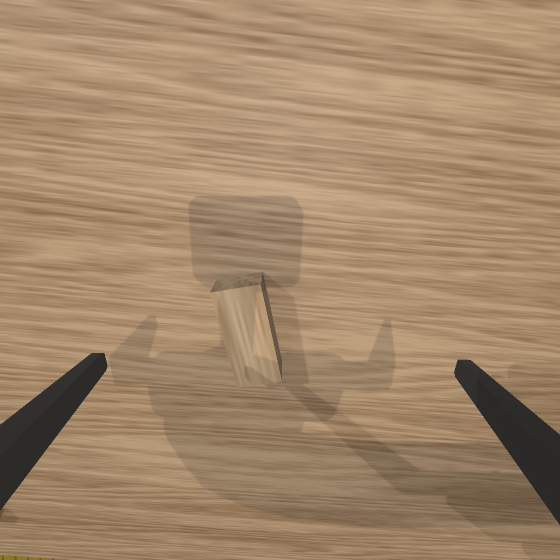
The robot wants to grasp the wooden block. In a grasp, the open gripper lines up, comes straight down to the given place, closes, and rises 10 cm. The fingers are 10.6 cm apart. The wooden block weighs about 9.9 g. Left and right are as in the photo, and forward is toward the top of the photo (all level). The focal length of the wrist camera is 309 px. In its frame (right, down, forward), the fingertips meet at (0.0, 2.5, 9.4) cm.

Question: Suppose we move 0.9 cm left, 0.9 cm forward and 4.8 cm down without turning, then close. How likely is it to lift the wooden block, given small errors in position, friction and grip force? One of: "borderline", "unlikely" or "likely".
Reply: borderline
